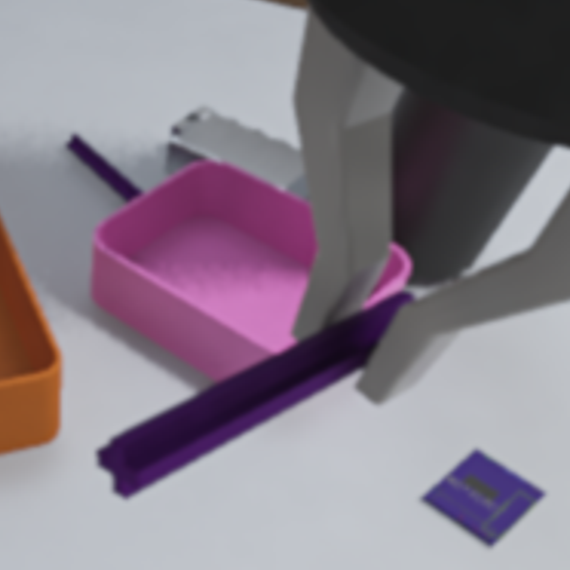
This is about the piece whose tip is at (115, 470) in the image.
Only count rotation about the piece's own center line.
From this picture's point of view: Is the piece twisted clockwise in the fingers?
No
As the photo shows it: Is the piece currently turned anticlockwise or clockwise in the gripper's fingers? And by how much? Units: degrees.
22.6° anticlockwise
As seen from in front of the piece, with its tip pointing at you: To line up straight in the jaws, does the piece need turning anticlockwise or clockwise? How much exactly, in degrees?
22.6° clockwise
